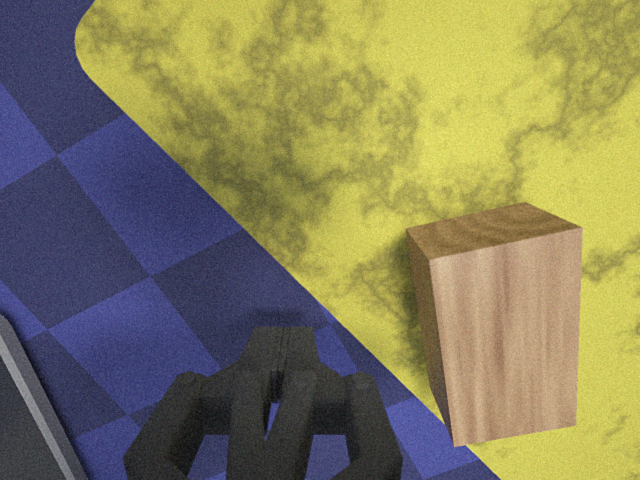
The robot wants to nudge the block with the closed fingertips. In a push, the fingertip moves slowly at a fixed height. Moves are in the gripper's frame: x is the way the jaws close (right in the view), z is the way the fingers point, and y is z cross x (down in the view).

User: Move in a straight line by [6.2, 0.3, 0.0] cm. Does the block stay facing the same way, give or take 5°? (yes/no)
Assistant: no

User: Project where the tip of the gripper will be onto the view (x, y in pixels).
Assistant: [467, 350]

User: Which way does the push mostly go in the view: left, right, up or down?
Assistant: right

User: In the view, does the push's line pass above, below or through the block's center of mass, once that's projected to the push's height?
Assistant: Below it
